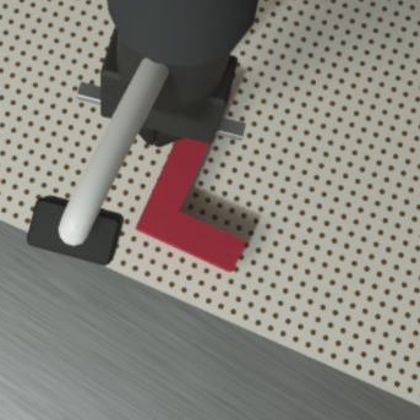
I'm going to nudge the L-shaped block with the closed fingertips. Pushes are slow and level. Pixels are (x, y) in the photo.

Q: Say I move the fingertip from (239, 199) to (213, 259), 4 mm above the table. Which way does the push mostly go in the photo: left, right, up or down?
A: down

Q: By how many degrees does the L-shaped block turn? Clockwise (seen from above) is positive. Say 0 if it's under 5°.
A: 14
